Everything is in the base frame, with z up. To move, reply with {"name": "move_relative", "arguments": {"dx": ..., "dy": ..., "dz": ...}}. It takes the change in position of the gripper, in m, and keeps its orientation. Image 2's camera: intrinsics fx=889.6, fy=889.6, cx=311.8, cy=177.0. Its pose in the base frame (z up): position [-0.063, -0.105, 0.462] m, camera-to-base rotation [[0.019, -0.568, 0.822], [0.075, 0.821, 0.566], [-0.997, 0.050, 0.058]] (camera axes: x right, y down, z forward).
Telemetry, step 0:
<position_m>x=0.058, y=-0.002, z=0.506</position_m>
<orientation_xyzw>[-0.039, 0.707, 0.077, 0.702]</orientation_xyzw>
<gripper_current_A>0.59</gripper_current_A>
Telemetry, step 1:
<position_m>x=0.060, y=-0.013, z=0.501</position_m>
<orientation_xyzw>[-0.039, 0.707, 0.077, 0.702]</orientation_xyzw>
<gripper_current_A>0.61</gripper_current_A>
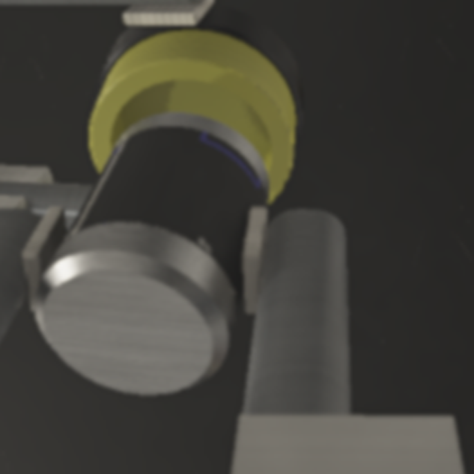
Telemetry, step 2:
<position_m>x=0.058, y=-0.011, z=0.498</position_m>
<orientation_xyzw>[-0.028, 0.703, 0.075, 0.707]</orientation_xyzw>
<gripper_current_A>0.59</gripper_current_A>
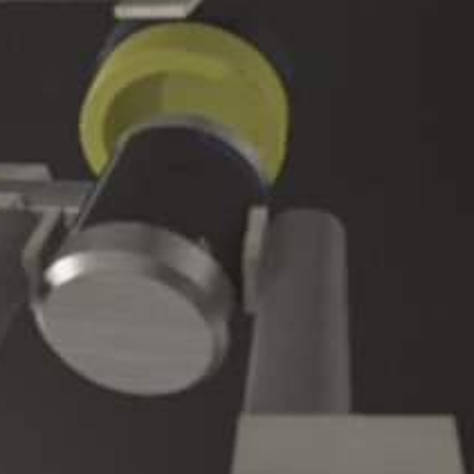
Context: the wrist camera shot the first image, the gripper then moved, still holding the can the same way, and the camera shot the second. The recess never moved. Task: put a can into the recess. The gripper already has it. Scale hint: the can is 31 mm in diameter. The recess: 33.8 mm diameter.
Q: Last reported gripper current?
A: 0.59 A

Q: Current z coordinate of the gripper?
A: 0.498 m

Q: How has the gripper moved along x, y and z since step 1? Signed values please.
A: x=-0.002, y=0.002, z=-0.003

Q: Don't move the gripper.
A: {"name": "move_relative", "arguments": {"dx": 0.000, "dy": 0.000, "dz": 0.000}}
